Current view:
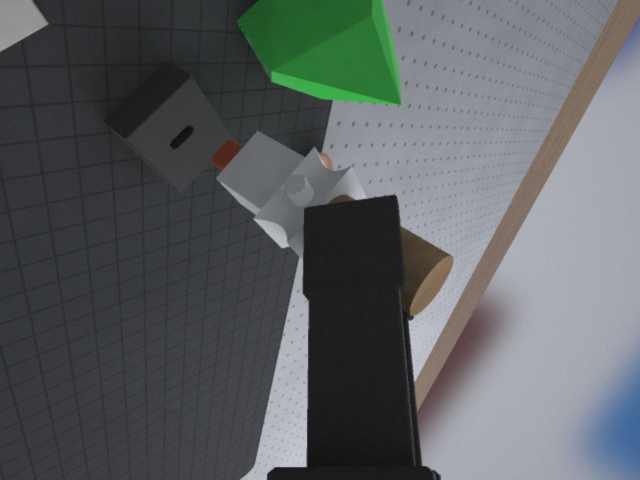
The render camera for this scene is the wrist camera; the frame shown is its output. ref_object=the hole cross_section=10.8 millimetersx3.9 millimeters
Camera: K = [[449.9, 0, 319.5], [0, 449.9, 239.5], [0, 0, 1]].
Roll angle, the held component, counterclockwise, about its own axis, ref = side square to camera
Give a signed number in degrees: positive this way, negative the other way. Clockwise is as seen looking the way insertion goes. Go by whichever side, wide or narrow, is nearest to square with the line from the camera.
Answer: -13
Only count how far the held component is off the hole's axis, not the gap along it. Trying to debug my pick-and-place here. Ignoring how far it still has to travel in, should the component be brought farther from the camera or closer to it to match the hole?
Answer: Closer
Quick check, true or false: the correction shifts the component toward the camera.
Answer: True
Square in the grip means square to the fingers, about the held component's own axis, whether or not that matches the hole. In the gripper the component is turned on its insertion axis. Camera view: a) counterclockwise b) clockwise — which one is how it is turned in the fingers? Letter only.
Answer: a
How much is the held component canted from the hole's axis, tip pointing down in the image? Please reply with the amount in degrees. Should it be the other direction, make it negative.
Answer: 1
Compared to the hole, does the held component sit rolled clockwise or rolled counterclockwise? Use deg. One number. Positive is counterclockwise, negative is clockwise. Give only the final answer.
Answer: 3
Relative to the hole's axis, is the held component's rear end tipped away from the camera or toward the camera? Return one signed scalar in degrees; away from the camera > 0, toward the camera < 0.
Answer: -1
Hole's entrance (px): [182, 137]
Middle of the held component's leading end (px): [222, 151]
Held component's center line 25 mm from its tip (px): [270, 182]
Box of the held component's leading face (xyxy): [211, 139, 232, 163]
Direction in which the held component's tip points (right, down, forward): [-0.71, -0.48, 0.52]
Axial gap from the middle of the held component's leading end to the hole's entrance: 18 mm
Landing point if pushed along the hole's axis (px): [192, 131]
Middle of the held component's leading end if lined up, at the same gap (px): [211, 158]
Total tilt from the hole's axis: 1°
